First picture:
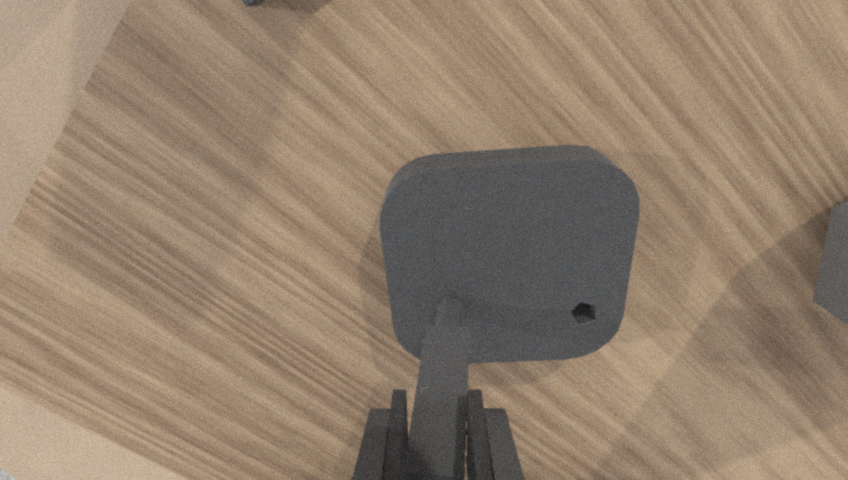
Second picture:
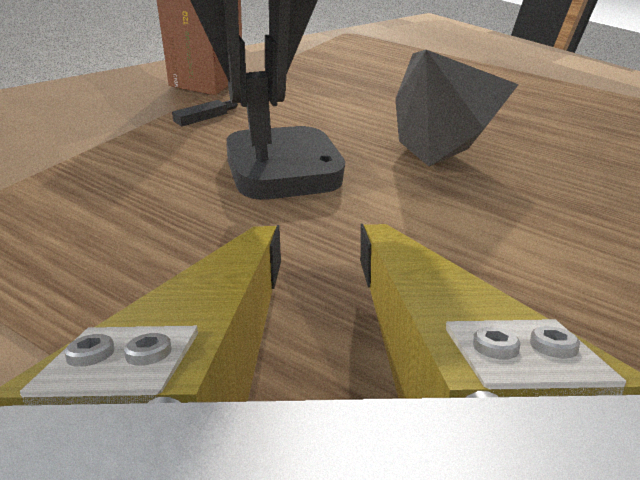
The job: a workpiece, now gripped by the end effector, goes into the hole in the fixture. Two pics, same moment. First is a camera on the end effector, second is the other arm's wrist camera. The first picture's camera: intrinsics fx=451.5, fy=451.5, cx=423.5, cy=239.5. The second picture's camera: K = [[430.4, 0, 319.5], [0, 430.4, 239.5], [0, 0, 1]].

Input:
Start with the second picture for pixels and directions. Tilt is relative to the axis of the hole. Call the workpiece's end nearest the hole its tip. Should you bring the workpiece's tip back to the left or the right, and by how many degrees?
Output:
The left, 4°
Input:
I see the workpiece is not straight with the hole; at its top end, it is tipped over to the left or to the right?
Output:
It is tipped to the left.
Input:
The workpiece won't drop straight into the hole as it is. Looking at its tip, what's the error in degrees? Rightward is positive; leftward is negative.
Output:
+4°
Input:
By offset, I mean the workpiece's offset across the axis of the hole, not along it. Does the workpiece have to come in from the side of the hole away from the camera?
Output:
No
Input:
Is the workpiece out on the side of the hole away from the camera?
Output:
No
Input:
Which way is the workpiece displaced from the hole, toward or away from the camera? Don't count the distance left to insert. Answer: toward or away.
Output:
toward
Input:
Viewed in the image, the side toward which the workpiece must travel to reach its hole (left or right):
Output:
Right
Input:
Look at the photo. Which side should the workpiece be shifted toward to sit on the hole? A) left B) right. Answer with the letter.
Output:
B
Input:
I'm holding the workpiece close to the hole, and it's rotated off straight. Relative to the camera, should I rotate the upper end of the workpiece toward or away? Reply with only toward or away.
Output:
away
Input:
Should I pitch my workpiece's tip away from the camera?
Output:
No.
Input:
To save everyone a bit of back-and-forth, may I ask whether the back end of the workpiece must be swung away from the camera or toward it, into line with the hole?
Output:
Away
